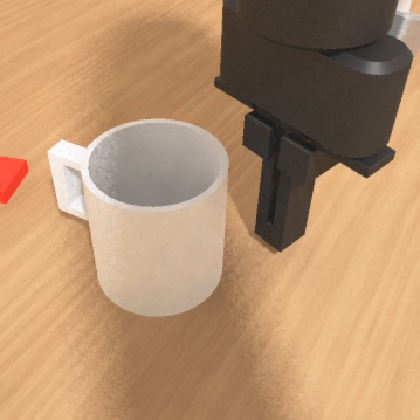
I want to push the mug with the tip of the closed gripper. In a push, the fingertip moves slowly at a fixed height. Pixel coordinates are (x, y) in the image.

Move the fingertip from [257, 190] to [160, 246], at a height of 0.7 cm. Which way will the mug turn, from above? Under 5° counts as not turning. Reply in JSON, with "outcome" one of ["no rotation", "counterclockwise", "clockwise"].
{"outcome": "no rotation"}
